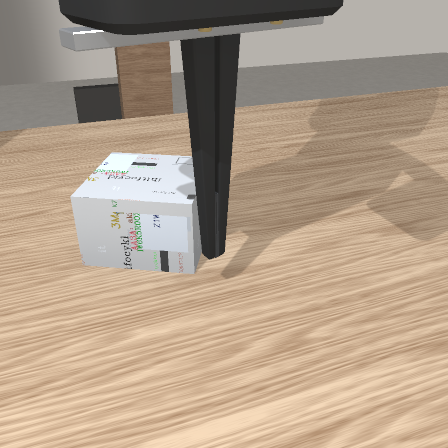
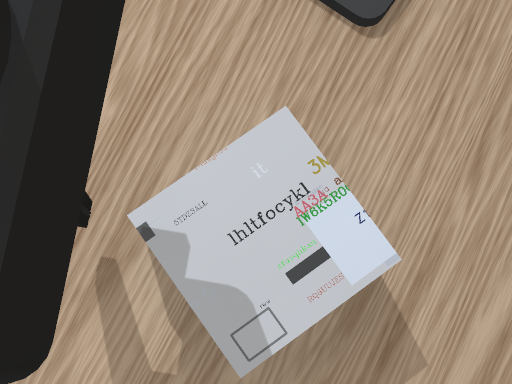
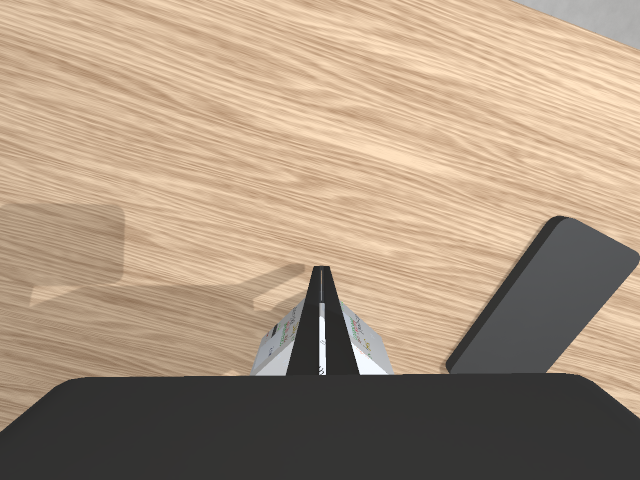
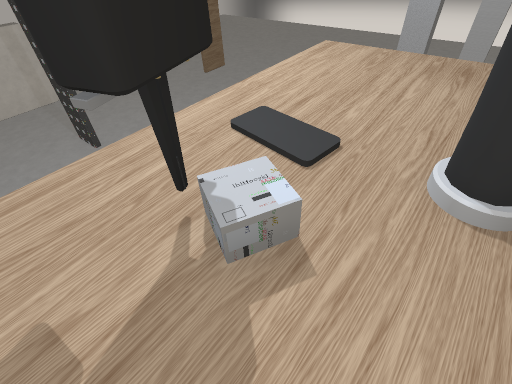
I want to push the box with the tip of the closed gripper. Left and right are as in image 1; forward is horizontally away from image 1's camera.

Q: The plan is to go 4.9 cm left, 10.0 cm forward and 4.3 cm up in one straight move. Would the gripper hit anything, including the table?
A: Yes
